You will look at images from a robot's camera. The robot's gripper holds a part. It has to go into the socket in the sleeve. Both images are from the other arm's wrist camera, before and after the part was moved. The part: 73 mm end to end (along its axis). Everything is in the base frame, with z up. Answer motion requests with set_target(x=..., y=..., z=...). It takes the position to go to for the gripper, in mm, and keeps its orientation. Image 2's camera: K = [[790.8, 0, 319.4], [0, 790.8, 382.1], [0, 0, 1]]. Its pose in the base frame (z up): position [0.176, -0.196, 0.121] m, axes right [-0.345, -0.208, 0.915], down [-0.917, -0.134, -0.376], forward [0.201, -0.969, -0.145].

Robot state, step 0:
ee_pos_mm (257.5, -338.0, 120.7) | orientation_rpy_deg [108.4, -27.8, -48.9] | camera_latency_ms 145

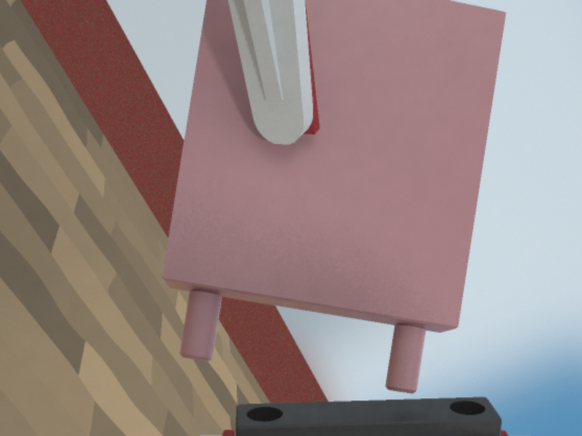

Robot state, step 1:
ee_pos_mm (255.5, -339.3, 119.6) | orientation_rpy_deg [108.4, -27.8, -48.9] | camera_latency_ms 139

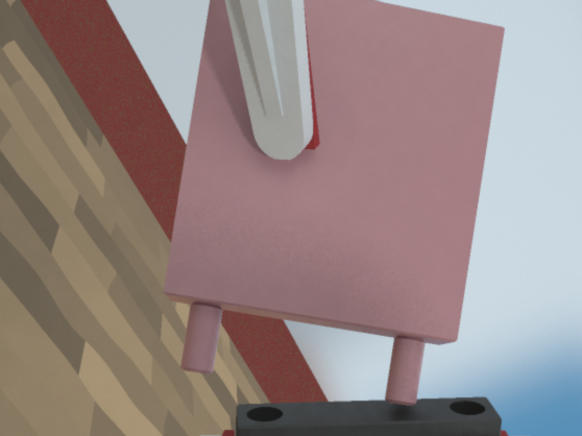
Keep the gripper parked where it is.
set_target(x=255.5, y=-339.3, z=119.6)

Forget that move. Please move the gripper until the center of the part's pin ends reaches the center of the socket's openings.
set_target(x=247.4, y=-344.3, z=129.7)
